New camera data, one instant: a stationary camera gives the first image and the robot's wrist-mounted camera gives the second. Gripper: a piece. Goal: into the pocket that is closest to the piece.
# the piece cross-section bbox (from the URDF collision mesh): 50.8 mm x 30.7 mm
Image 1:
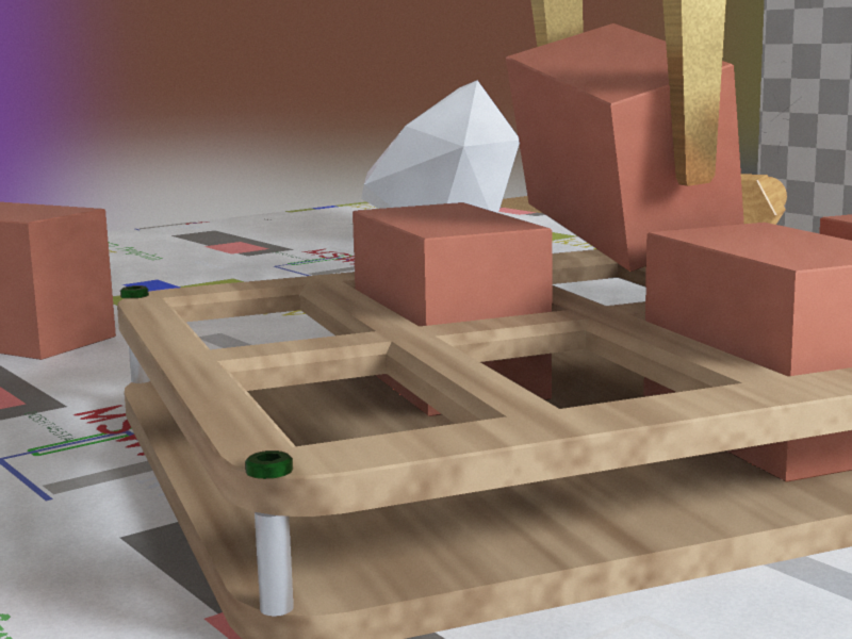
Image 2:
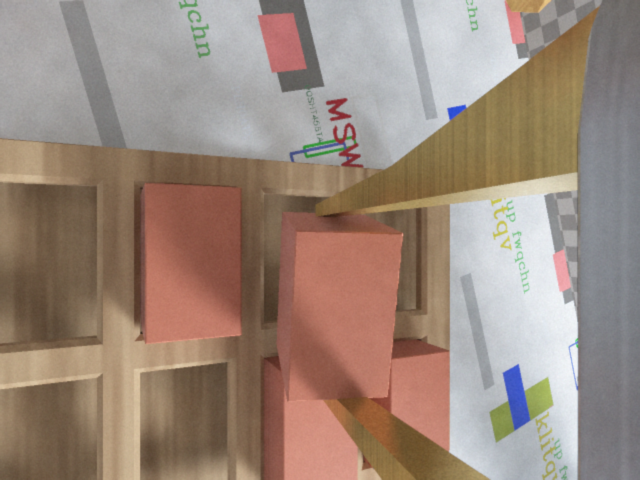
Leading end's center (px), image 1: (630, 217)
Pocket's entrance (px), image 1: (614, 277)
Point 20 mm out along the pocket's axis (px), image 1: (615, 199)
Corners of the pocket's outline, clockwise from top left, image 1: (513, 266), (617, 256), (727, 290), (609, 303)
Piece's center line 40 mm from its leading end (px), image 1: (612, 61)
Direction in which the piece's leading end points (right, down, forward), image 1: [0.18, 0.86, 0.47]
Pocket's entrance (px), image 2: (303, 257)
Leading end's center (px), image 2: (319, 279)
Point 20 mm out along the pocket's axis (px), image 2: (323, 259)
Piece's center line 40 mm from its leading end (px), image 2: (344, 318)
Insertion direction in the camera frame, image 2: [-0.42, 0.00, 0.91]
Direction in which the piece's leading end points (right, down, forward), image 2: [-0.17, -0.19, 0.97]
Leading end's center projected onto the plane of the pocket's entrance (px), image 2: (302, 276)
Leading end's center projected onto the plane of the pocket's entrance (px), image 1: (629, 282)
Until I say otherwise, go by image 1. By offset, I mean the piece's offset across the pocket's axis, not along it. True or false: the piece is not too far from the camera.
True
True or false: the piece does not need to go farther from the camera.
False
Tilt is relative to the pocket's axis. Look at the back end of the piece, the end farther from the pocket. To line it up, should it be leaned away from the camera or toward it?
Away
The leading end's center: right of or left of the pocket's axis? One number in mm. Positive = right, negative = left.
3.8
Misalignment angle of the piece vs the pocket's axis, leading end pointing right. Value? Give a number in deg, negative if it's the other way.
7
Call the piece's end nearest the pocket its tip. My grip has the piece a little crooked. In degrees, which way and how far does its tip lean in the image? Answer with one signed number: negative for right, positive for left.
-7°
